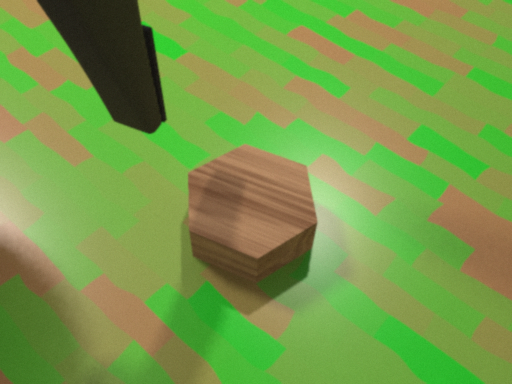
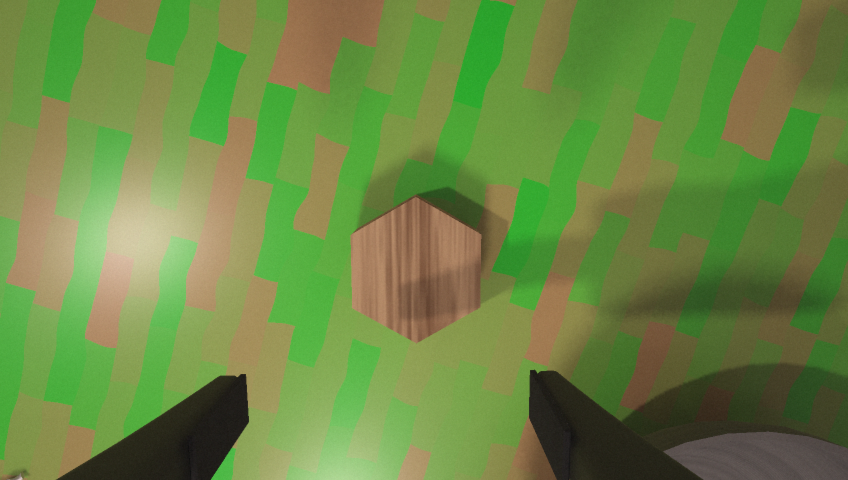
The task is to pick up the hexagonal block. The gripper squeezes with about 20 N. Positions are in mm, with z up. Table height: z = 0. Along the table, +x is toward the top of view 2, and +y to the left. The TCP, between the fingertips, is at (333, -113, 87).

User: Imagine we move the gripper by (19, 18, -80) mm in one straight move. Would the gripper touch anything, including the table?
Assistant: Yes
